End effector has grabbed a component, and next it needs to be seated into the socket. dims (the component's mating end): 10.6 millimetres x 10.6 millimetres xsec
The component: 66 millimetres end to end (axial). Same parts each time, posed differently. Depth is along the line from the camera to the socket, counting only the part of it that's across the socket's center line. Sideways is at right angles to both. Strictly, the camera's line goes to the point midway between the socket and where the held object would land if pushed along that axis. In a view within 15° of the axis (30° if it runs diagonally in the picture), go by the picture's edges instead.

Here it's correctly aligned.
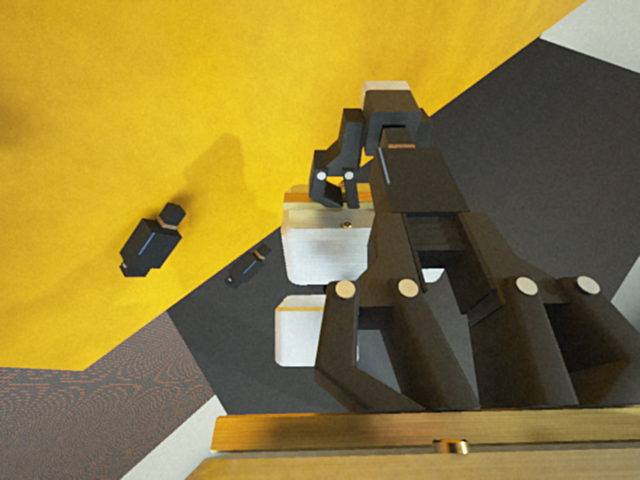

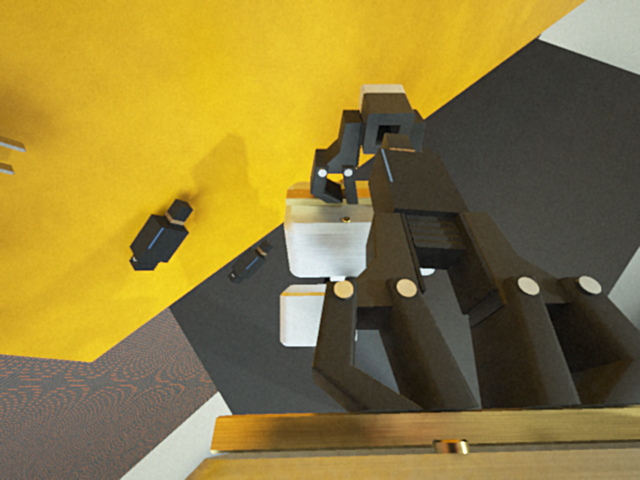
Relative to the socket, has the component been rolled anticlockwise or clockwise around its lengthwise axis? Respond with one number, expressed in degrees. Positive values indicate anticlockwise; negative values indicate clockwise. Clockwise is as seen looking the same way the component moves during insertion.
-5.7
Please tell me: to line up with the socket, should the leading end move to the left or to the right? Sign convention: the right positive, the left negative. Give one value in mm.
-1.0
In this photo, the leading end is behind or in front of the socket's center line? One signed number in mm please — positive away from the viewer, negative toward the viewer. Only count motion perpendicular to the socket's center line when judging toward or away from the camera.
-2.2
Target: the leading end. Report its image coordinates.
(392, 144)

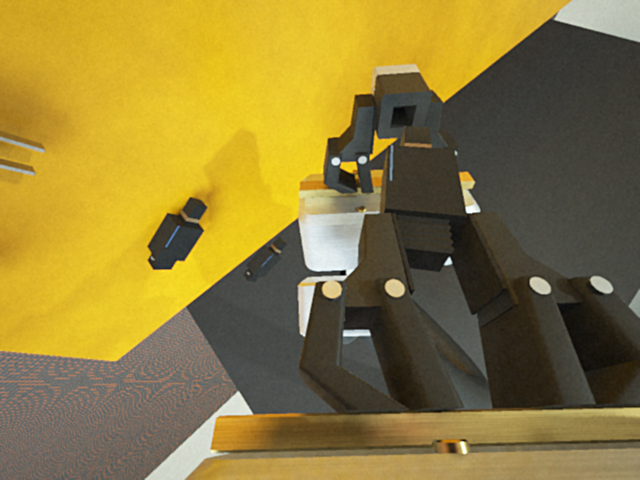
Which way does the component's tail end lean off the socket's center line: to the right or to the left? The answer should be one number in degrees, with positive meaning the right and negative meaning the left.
-10.2
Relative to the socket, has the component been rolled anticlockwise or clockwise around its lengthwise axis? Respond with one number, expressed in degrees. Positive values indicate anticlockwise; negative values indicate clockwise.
-0.4
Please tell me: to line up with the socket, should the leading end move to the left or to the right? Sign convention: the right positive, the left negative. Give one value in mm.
-1.0
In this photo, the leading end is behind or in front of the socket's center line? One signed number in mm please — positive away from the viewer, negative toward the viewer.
2.8
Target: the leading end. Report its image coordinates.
(413, 137)
